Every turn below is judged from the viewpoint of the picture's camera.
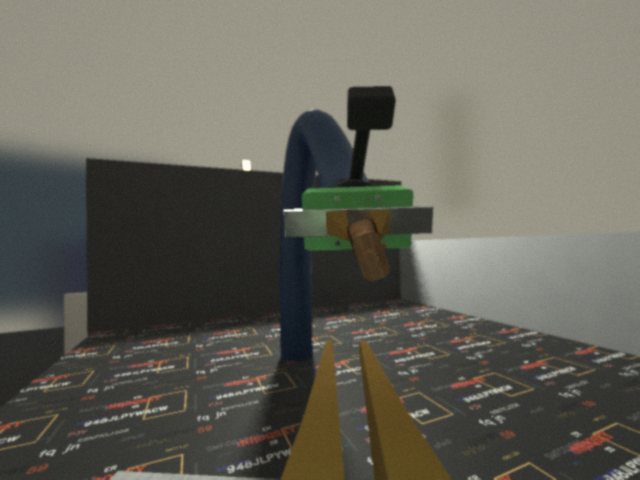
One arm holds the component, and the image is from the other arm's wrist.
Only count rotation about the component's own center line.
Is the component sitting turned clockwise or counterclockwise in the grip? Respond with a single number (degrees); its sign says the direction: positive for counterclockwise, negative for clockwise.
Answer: 17
